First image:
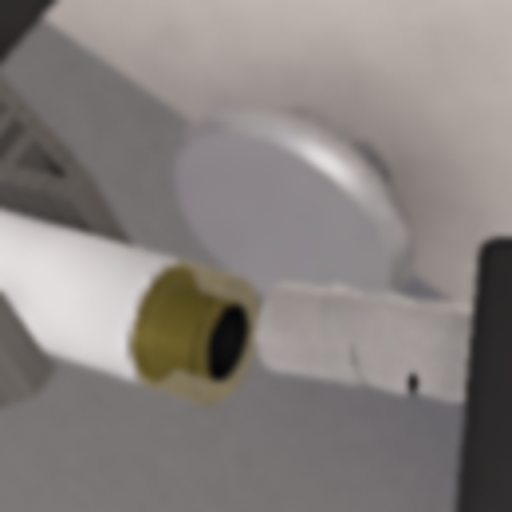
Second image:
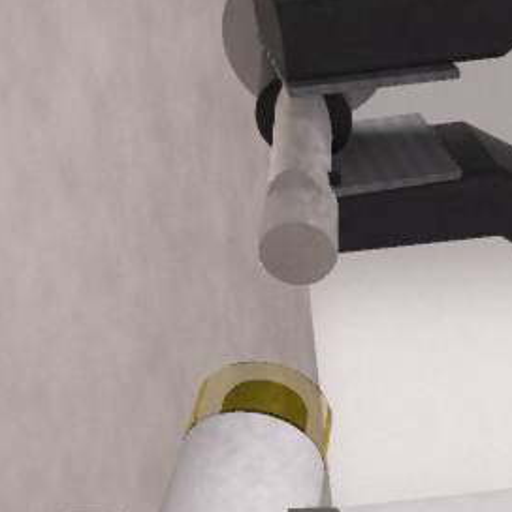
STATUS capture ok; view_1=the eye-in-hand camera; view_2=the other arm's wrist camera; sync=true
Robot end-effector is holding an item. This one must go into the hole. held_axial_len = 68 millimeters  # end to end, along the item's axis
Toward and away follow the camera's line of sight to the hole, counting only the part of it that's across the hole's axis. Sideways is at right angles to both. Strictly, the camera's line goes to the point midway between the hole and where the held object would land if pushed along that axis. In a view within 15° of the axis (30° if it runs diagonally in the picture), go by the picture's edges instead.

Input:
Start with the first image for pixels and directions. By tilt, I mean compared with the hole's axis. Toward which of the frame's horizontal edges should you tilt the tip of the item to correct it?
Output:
Toward the top edge
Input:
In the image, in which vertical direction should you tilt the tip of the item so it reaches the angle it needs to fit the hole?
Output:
Up
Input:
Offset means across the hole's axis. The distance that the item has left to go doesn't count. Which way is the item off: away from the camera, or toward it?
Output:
toward
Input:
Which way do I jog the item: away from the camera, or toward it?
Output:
away
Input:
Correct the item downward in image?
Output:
Yes
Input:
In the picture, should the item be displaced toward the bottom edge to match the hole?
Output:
Yes
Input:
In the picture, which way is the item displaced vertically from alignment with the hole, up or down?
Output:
Up
